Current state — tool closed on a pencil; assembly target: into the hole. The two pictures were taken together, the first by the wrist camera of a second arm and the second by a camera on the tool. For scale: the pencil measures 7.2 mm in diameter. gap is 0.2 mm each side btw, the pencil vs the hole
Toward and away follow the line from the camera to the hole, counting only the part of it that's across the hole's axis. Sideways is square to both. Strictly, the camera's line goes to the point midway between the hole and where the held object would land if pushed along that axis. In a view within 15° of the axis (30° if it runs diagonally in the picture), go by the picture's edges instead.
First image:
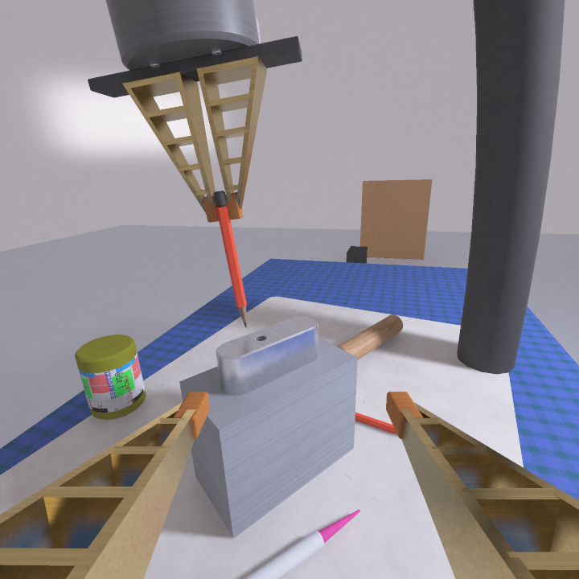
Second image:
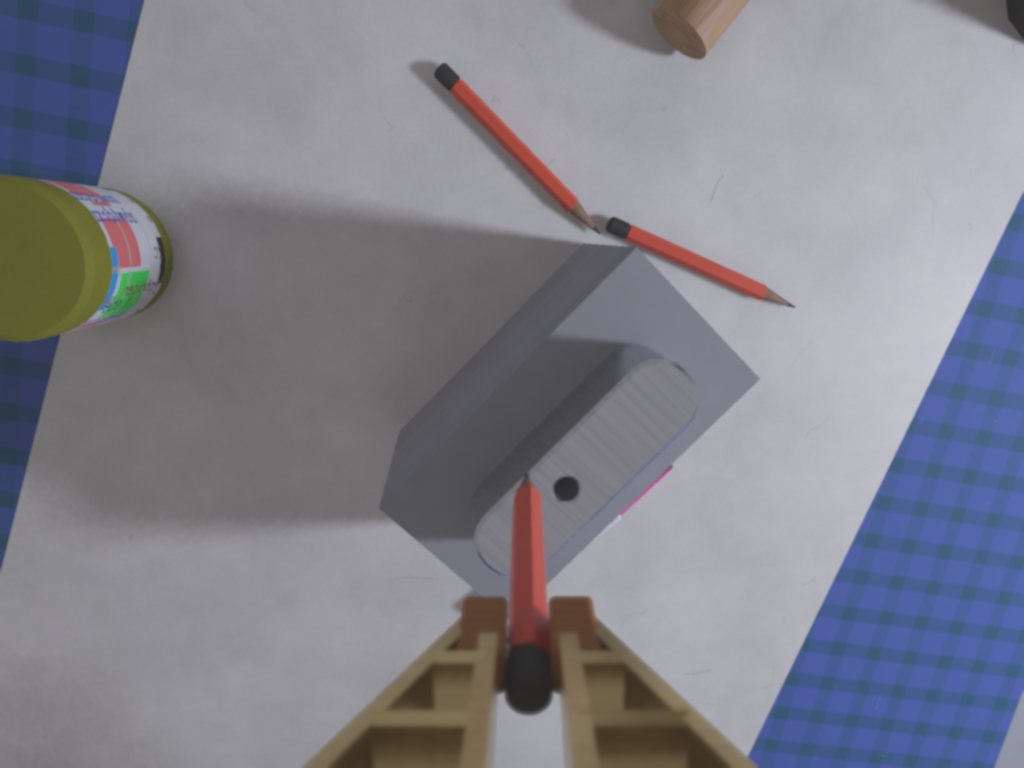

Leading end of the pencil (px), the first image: [246, 327]

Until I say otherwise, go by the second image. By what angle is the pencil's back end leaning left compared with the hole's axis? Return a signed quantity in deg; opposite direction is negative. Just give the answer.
6

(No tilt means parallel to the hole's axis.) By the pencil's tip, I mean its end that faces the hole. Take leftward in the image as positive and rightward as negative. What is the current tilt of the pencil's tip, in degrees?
-6°
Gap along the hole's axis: 4.2 mm
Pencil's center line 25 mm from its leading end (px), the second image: [527, 510]
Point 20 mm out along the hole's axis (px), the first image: [259, 311]
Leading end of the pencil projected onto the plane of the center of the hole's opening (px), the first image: [246, 332]
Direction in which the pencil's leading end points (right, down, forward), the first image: [0.14, 0.93, 0.33]
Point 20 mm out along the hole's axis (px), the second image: [579, 518]
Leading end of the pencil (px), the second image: [526, 474]
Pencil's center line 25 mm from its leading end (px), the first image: [239, 294]
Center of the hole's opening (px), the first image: [261, 337]

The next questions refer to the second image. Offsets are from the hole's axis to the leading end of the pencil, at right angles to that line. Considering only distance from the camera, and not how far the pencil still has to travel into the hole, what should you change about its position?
Move it farther from the camera
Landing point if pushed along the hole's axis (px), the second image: [525, 469]
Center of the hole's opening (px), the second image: [566, 490]

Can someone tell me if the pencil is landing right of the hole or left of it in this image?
It's landing left of it.

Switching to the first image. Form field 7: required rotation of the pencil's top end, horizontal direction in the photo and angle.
Right, 6°

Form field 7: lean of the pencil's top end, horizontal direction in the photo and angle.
Left, 6°
